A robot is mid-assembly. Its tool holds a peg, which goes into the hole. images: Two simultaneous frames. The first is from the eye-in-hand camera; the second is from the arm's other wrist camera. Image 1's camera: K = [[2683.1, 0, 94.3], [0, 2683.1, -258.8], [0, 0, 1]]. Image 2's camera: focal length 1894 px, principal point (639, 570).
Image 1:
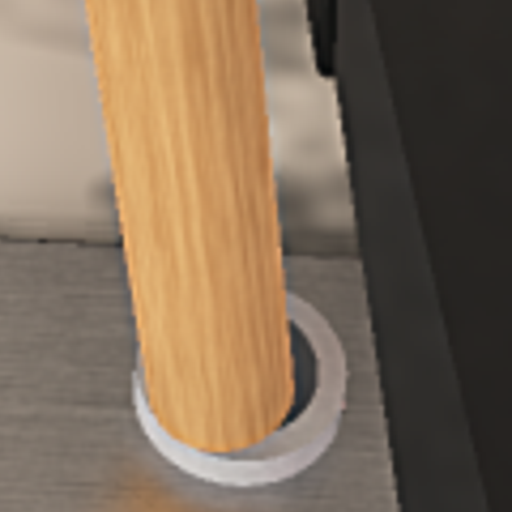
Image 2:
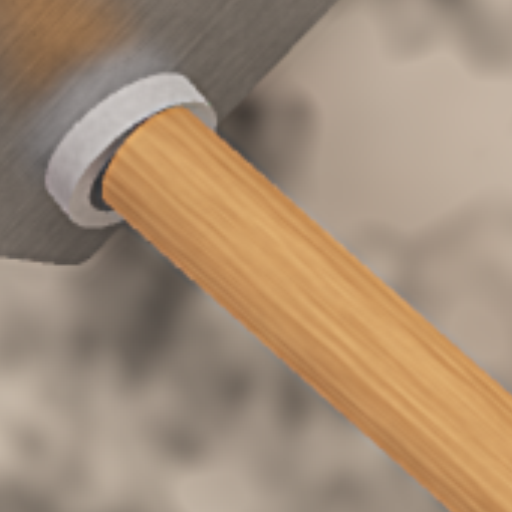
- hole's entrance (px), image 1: (241, 368)
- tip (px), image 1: (221, 388)
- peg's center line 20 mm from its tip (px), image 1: (200, 230)
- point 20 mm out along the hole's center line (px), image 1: (260, 215)
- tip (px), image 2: (148, 157)
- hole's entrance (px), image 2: (144, 165)
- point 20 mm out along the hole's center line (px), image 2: (280, 327)
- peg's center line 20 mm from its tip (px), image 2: (308, 299)
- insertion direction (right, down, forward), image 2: [-0.65, -0.76, 0.09]
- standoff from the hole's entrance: 0.9 mm
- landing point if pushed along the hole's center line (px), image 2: (142, 149)
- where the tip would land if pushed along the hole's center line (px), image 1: (220, 394)
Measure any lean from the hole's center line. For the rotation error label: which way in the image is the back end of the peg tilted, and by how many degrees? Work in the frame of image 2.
Right, 8°
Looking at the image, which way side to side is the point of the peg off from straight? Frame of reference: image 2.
Left
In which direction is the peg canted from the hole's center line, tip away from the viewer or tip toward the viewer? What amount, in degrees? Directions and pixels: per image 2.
1° away
